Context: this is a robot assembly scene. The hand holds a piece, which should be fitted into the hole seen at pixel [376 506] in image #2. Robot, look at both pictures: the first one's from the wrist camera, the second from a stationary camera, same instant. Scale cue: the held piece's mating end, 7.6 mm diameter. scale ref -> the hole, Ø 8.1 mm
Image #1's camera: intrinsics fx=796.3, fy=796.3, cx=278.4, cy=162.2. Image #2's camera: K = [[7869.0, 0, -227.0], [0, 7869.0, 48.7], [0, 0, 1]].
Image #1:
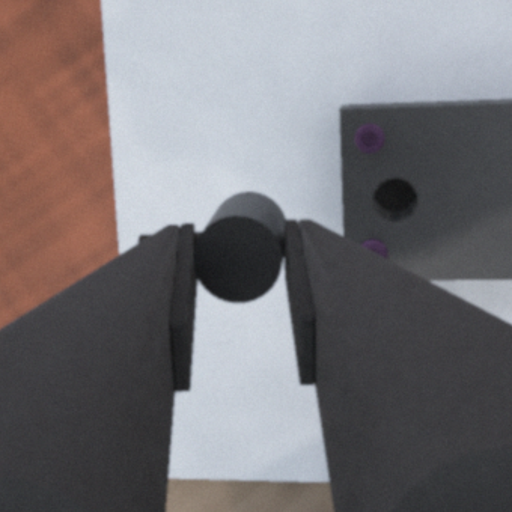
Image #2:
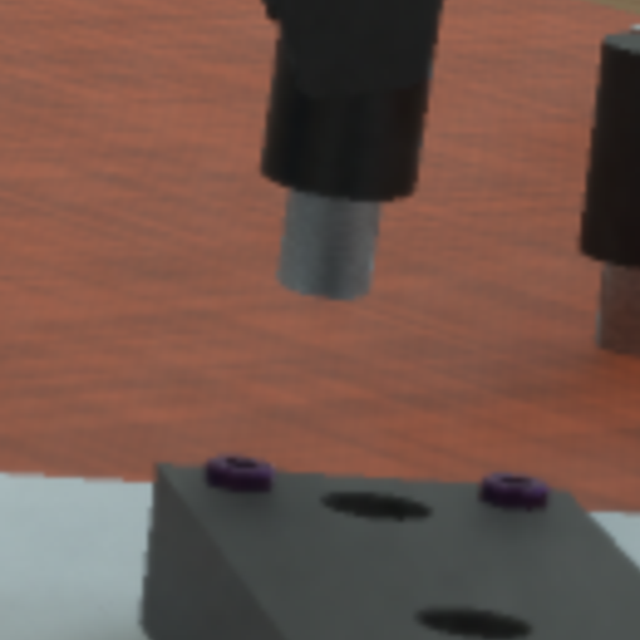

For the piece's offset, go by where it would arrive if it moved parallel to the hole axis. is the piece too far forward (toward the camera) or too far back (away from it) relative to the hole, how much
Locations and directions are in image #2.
too far back, 24.2 mm
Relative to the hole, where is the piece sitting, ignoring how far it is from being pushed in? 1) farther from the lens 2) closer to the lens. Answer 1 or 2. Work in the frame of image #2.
1
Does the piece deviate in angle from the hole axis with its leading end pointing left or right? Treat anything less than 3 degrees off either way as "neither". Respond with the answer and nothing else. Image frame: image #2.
neither
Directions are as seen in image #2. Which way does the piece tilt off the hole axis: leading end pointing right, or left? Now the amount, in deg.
left, 2 degrees
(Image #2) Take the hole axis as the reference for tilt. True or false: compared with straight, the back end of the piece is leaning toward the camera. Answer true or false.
true
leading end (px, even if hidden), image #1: (253, 218)
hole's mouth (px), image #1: (395, 200)
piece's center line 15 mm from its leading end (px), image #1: (246, 237)
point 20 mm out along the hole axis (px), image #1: (398, 223)
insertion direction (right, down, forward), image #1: [0.12, -0.14, 0.98]
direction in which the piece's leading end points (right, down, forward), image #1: [0.05, -0.13, 0.99]
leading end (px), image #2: (322, 286)
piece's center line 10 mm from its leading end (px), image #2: (339, 165)
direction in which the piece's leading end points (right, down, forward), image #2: [-0.12, 0.96, 0.25]
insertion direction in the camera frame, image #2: [-0.10, 0.98, 0.17]
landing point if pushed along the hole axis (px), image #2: (306, 430)
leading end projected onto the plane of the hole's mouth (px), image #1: (263, 205)
